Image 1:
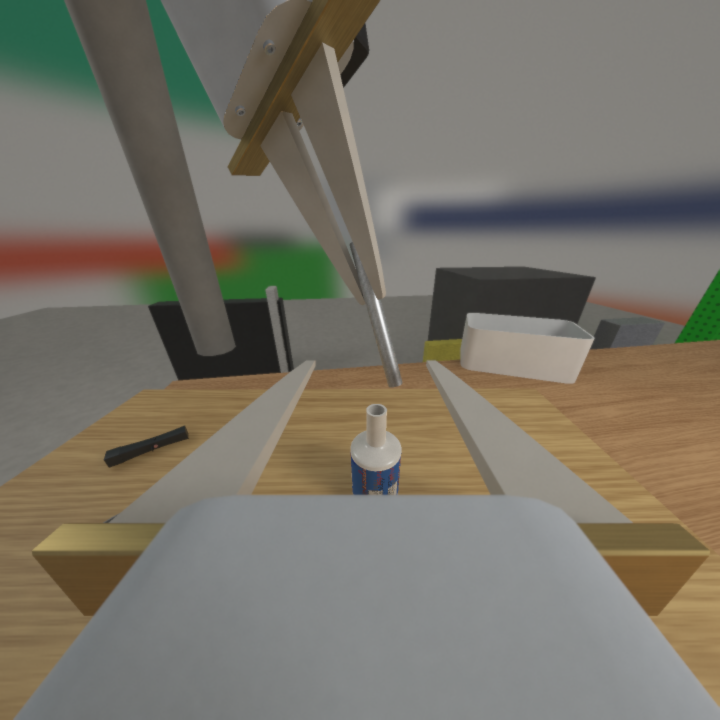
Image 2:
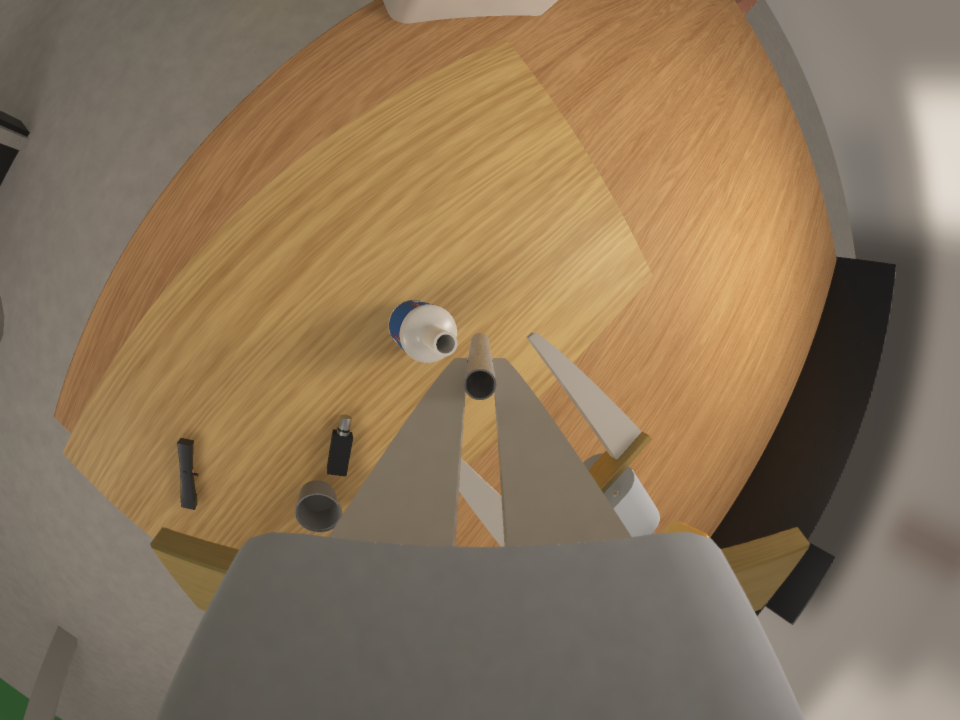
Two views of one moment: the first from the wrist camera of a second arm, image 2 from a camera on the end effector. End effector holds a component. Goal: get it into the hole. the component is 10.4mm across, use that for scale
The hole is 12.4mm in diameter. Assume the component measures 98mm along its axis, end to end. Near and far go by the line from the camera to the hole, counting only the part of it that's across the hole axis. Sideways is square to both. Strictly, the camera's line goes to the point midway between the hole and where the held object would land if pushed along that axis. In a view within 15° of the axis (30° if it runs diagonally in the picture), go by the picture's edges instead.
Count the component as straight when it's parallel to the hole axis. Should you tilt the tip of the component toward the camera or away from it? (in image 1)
away
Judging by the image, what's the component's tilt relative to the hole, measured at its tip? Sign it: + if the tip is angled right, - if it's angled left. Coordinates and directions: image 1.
17°
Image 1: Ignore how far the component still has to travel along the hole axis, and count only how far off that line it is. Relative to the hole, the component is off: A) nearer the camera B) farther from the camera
A
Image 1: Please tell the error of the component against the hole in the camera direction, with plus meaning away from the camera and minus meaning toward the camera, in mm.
-3.0 mm
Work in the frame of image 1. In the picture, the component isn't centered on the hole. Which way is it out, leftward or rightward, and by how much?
Rightward, 13.3 mm
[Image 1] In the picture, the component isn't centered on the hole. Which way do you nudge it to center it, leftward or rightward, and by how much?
Leftward, 13.3 mm
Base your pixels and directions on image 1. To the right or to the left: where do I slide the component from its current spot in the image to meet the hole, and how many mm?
To the left, 13.3 mm
